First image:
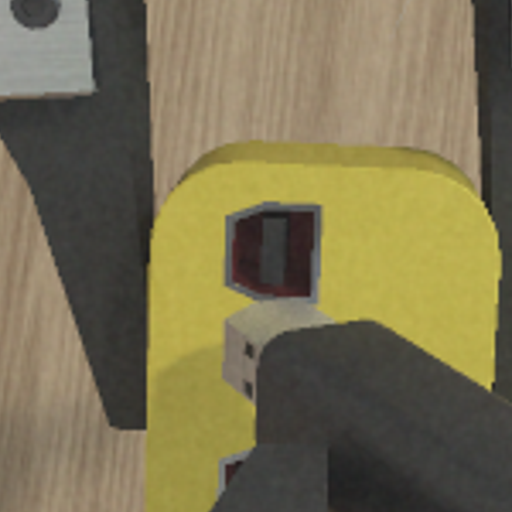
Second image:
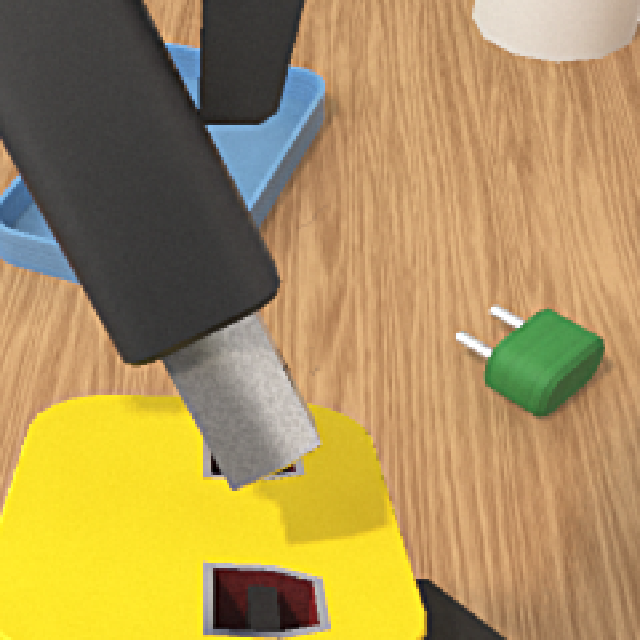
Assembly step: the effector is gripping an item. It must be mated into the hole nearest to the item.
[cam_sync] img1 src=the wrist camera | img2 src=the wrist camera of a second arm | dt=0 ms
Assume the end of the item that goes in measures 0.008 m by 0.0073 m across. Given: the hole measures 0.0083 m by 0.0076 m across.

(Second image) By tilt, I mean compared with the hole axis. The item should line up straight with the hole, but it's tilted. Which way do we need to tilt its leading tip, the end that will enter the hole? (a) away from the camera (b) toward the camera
a
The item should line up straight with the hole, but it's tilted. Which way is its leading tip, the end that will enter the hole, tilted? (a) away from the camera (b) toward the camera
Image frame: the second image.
b
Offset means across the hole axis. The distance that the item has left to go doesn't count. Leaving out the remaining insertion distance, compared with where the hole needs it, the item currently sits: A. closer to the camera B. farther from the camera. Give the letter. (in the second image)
B
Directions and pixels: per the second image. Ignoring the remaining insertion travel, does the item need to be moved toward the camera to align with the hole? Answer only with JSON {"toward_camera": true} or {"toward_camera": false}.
{"toward_camera": true}
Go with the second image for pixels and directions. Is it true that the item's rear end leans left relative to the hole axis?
yes
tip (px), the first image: (259, 342)
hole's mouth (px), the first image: (272, 253)
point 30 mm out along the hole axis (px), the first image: (252, 333)
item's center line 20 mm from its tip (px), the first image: (368, 423)
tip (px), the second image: (274, 453)
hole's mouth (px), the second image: (264, 600)
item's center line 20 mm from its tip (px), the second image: (153, 222)
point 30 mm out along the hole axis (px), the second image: (293, 204)
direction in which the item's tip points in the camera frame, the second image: [0.48, 0.84, 0.24]
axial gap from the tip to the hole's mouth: 9 mm
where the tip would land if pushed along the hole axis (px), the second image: (267, 555)
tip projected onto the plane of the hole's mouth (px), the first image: (264, 318)
